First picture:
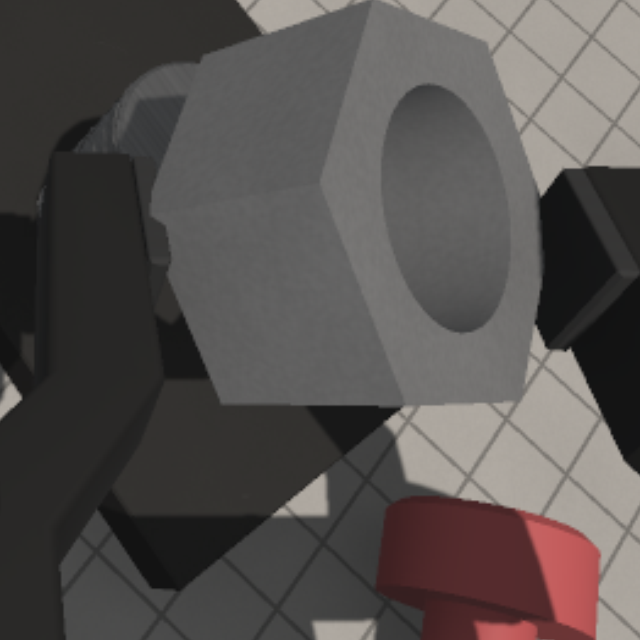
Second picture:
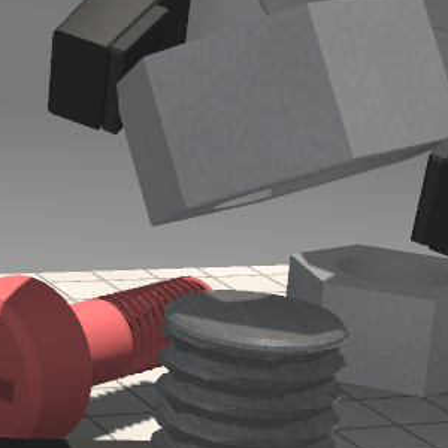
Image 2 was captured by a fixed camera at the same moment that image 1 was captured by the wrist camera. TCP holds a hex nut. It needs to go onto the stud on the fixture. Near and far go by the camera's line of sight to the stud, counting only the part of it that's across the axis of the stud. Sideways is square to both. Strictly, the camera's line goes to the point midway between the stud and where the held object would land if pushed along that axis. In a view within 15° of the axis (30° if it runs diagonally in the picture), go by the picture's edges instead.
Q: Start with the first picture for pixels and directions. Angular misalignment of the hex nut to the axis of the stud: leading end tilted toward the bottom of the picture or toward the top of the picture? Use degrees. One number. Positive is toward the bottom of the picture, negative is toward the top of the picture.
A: -21

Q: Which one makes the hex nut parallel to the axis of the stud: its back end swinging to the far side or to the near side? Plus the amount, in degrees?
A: 16° to the near side

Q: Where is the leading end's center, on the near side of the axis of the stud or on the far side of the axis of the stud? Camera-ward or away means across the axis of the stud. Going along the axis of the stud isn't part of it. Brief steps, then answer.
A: The first picture: leading end at (271, 233), stud at (200, 136)
The second picture: leading end at (302, 183), stud at (255, 313)
Let g be the gap along the axis, d the offset away from the first picture's camera, and s the offset downward in the first picture
s ≈ 14.8 mm
In the first picture it looks -1.5 mm out along the axis: 0.57 g + 0.82 d - 0.08 s = -1.5
In the second picture it looks 18.2 mm out along the axis: 0.96 g - 0.09 d + 0.25 s = 18.2
Solving: g = 14.1 mm, d = -10.2 mm
So: Near side
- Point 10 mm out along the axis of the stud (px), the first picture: (236, 105)
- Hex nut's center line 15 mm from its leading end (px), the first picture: (397, 214)
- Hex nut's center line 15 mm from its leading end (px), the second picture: (271, 77)
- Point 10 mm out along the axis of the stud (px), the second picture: (263, 237)
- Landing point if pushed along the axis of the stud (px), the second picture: (292, 283)
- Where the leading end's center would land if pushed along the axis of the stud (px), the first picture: (215, 266)

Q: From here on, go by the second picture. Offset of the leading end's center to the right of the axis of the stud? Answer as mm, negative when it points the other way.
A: +4.3

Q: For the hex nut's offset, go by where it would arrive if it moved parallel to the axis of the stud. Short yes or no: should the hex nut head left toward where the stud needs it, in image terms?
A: Yes
